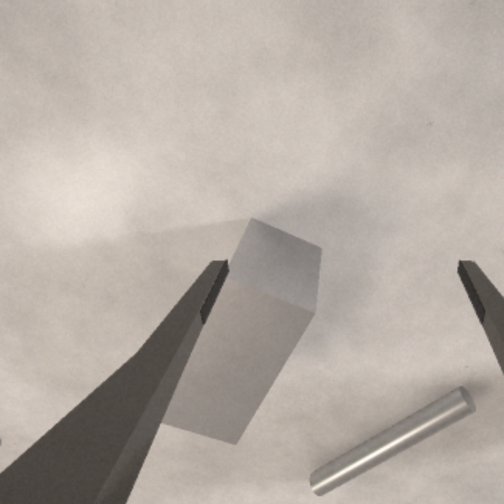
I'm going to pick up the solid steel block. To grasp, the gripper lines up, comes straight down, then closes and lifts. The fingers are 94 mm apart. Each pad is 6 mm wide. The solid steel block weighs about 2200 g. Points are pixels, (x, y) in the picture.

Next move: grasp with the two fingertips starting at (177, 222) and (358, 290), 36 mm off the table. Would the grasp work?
No.
